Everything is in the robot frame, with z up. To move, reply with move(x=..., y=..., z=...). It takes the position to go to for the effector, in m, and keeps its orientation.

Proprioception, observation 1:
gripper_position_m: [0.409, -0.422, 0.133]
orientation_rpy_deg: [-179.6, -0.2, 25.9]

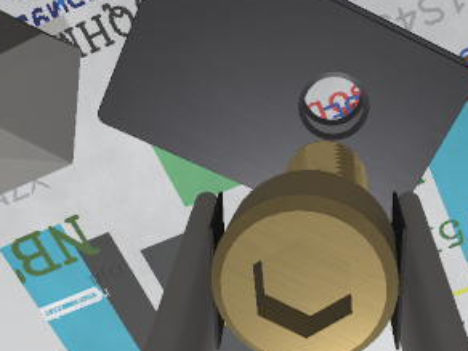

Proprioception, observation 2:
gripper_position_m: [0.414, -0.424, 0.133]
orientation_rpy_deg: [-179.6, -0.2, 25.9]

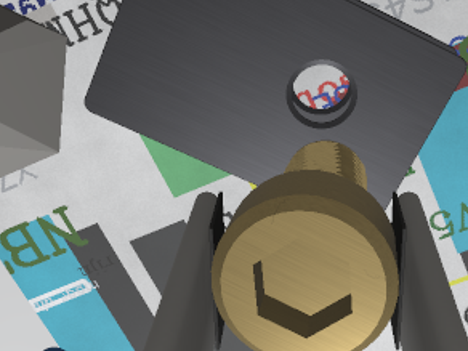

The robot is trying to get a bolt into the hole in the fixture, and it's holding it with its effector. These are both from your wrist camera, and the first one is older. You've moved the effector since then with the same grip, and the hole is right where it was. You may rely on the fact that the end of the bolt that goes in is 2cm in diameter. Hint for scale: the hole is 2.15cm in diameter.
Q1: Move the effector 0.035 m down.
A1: move(x=0.414, y=-0.424, z=0.098)
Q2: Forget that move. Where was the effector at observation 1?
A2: [0.409, -0.422, 0.133]
